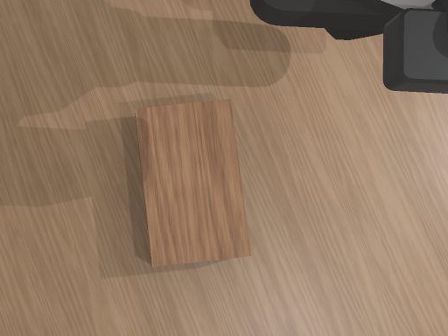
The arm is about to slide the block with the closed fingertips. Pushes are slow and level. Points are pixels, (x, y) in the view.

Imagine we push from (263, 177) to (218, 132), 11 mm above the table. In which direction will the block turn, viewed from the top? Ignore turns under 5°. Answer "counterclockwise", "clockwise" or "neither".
counterclockwise
